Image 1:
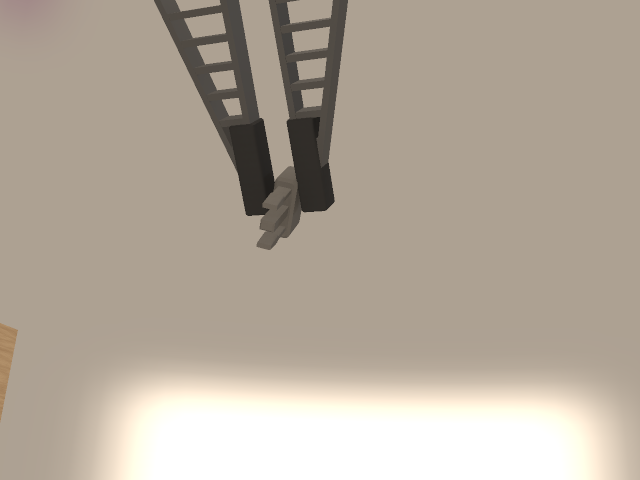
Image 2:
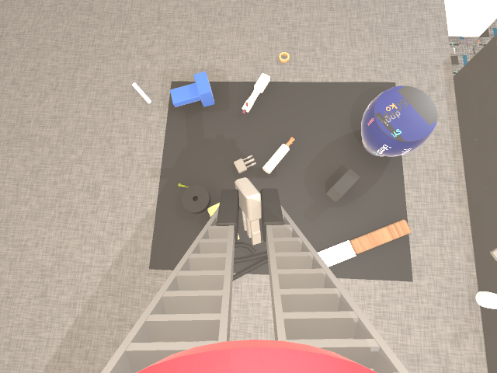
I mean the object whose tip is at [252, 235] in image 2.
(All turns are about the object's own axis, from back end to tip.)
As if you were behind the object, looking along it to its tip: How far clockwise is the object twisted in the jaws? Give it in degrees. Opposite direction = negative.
-19
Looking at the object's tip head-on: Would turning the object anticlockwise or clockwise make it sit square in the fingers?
Anticlockwise
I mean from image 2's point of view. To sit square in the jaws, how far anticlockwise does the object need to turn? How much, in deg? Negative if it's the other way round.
-19
